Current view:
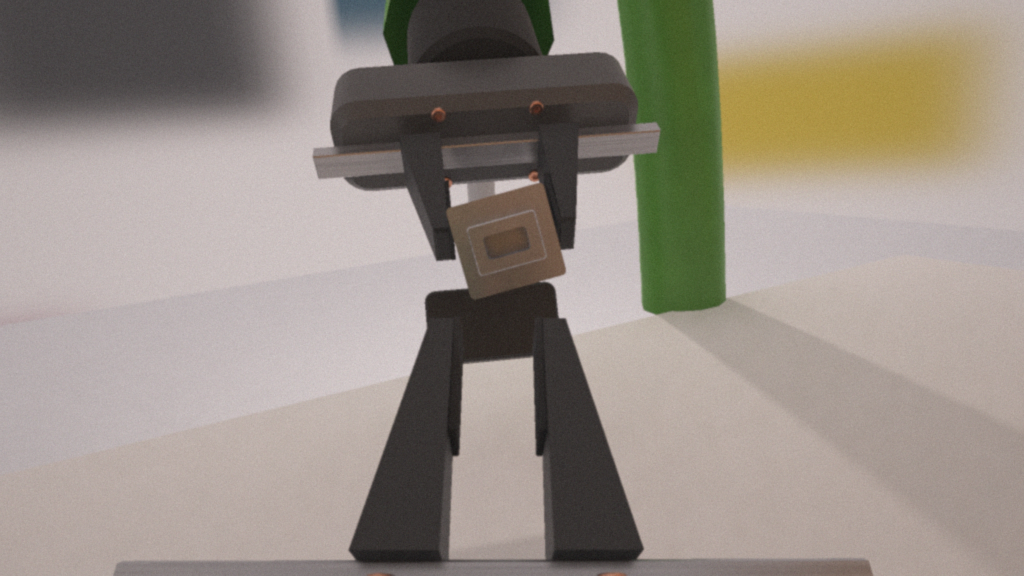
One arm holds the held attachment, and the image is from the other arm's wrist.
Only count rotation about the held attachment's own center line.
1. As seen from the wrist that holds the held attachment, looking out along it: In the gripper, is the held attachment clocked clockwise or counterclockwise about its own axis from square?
Clockwise

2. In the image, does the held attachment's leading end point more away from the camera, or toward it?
Toward

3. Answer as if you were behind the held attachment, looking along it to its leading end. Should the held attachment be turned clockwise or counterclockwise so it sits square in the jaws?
Counterclockwise
